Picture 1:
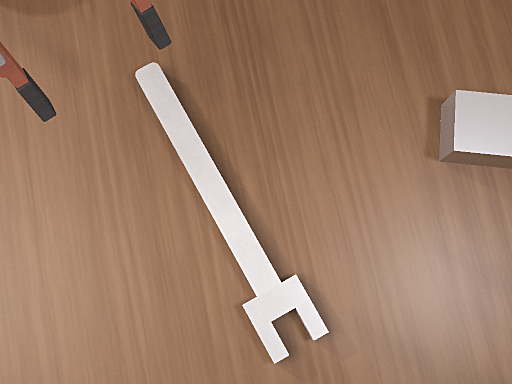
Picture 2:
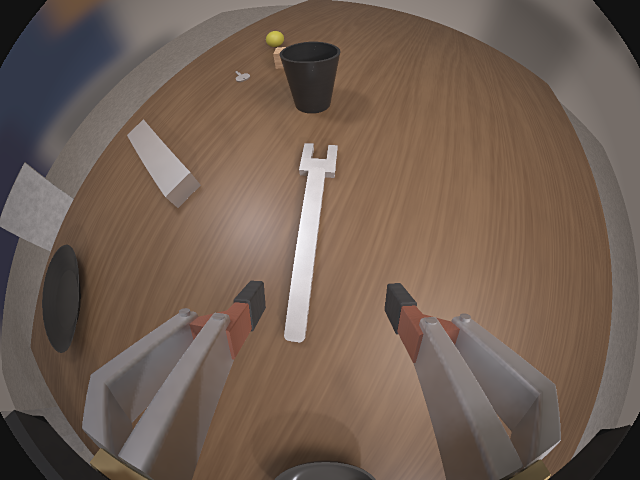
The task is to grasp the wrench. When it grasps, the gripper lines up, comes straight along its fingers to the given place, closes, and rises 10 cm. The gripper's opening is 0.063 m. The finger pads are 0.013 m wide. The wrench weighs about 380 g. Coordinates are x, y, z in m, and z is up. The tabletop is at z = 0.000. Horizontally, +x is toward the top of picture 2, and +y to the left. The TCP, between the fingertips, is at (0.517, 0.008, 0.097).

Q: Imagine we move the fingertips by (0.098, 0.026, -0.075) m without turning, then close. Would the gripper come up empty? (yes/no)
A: yes

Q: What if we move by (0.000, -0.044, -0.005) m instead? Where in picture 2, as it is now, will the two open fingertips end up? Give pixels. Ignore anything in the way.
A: (348, 296) and (452, 292)

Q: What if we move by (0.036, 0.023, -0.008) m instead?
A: (236, 236) and (339, 238)
